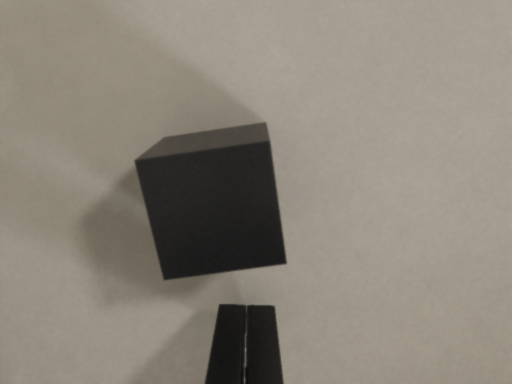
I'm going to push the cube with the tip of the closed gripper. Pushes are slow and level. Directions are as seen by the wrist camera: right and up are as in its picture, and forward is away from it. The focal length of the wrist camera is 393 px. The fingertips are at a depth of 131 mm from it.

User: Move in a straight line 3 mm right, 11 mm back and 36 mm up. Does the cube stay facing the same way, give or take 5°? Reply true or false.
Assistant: false
